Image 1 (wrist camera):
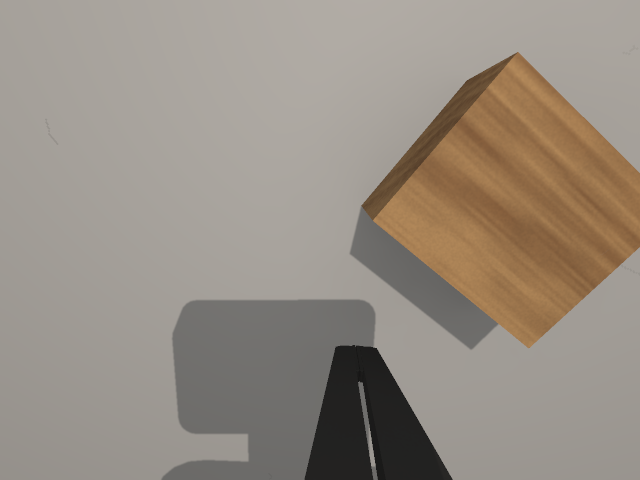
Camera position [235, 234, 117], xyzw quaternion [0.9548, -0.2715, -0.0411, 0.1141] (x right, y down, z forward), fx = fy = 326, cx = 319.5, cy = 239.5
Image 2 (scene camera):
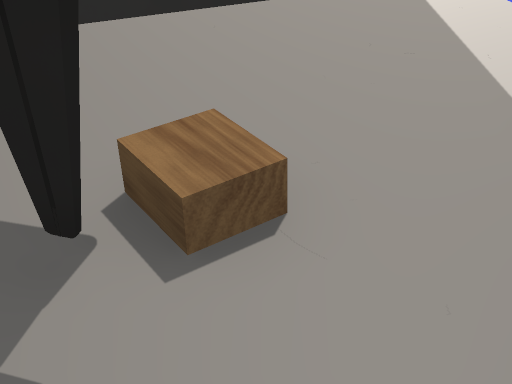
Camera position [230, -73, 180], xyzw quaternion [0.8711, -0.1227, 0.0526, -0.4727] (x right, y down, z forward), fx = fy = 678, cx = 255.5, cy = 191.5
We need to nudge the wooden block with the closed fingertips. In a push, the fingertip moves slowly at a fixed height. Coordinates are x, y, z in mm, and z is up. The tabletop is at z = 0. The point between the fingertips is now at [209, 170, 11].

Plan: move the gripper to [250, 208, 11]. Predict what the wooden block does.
It slides, and turns clockwise by about 20° (seen from above).
